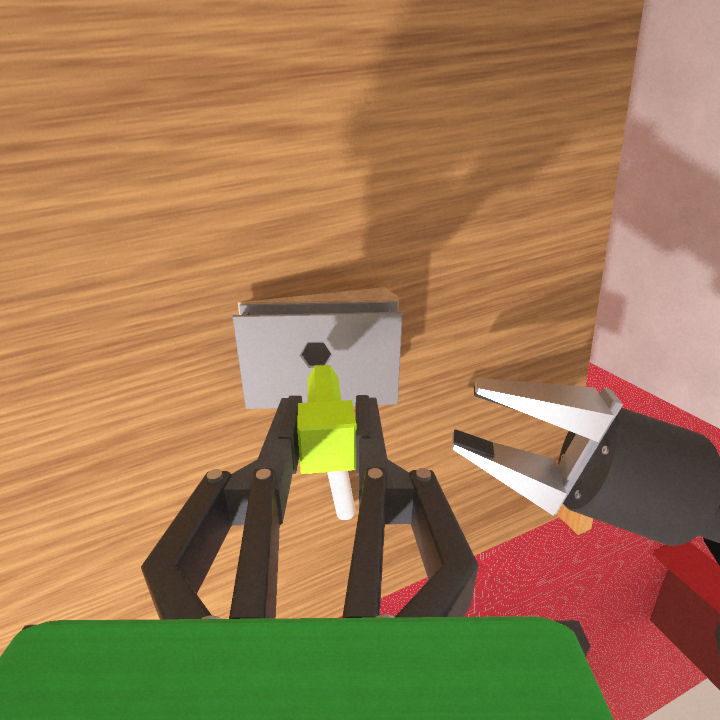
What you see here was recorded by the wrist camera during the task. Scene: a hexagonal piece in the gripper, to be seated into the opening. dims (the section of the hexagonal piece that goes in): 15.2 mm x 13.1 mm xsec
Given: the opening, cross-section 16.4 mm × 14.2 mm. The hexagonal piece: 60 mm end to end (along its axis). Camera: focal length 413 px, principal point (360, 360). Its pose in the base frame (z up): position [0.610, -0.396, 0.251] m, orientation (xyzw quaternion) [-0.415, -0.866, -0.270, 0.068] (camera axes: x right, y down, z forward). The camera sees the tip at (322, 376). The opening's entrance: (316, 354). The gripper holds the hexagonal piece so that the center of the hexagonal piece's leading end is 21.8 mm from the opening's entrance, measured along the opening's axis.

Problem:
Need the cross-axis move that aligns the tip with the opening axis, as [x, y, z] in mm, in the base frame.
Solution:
[1.4, -3.9, -1.1]
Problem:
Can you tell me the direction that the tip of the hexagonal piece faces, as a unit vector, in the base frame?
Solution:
[-0.15, 0.18, -0.97]
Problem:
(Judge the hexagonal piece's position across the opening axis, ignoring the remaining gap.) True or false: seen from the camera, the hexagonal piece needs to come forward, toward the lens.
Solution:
True
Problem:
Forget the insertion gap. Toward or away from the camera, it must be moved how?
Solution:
Toward the camera
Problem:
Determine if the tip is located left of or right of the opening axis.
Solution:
right
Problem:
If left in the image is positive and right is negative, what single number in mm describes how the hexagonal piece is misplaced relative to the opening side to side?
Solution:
-4 mm
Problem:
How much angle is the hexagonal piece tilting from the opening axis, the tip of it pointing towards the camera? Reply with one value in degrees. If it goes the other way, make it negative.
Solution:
-1
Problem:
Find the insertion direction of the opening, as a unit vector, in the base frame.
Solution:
[-0.20, 0.21, -0.96]
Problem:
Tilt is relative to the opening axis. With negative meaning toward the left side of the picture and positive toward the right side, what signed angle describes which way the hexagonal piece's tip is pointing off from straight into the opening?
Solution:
-3°
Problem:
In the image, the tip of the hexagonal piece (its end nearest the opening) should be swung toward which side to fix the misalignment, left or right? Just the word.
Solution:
right
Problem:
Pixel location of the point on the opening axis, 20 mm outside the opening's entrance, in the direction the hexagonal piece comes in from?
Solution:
(314, 371)
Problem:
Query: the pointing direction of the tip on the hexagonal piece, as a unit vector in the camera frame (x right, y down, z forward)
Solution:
[-0.11, -0.42, 0.90]
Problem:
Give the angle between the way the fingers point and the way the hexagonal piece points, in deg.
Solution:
6°
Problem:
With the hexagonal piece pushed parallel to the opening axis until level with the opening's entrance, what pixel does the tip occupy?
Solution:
(323, 357)
